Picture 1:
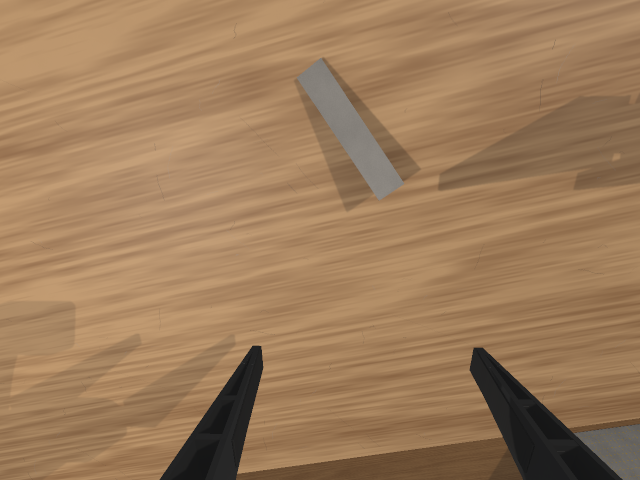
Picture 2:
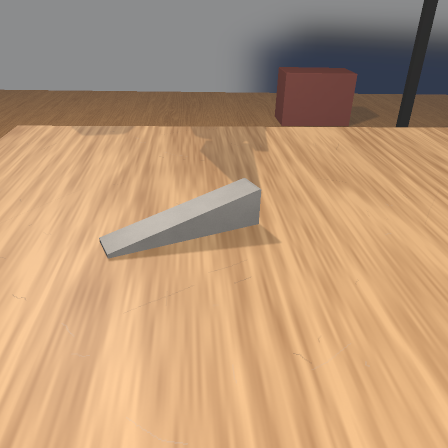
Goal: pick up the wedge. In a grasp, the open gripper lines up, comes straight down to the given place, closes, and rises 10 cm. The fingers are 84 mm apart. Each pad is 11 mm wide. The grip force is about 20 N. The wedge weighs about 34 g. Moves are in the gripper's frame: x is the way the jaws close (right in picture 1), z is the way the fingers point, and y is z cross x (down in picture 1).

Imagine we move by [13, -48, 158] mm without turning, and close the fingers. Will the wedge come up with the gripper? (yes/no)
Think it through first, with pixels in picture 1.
Open fingertips: [311, 172] and [418, 171]
Their height above the table: 14 mm
Way in: clear.
The fingers overlap it by 13 mm from their tips.
Width at the pads: 32 mm
Once gripped, the pads press on it about 5° from head-on.
Weight: about 34 g
Center of mass: [360, 146], 24 mm horizontally from the middle of where it's gripped
The pads can hold that.
Answer: yes

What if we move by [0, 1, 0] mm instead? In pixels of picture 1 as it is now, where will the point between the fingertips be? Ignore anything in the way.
[365, 359]

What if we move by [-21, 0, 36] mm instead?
[316, 308]

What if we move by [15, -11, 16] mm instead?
[397, 312]

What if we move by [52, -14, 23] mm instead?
[477, 298]

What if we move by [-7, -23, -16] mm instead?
[350, 336]

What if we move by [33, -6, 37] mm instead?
[426, 297]

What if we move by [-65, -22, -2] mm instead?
[197, 313]
